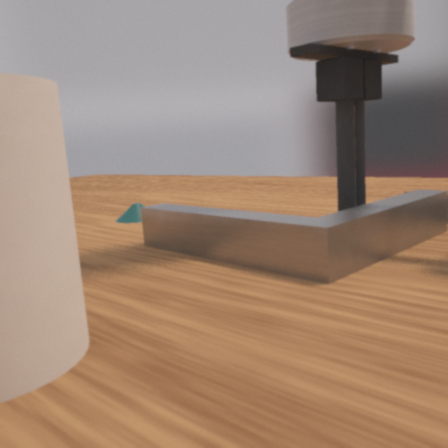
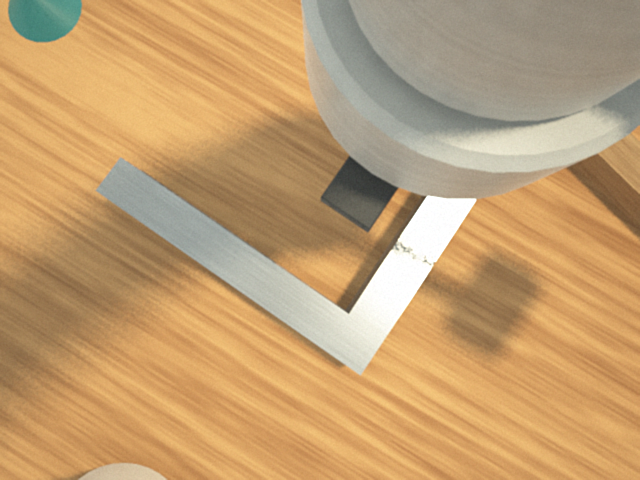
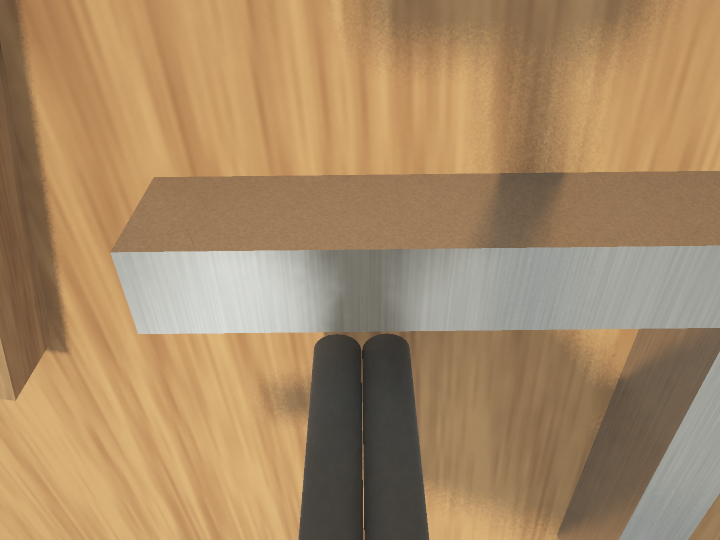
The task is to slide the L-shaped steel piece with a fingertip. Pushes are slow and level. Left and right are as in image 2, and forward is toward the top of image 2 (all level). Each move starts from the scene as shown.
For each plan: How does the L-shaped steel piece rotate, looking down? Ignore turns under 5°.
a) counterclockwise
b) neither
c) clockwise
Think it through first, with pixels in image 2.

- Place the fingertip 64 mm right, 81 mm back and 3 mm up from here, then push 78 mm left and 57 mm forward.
Center of mass: (323, 248)
Path: (502, 310) to (361, 210)
Looking along the push, its line passes 31 mm right of the center of mass.
Pushing on the right turns it counterclockwise.
Answer: a

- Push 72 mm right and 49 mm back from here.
Center of mass: (323, 248)
Path: (385, 169) to (511, 253)
Looking along the push, its line passes 59 mm left of the center of mass.
Pushing on the left turns it clockwise.
Answer: c

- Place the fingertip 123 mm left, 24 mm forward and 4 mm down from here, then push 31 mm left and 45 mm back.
Center of mass: (323, 248)
Path: (179, 132) to (124, 206)
Looking along the push, its line passes 111 mm right of the center of mass.
Pushing on the right turns it counterclockwise.
Answer: a
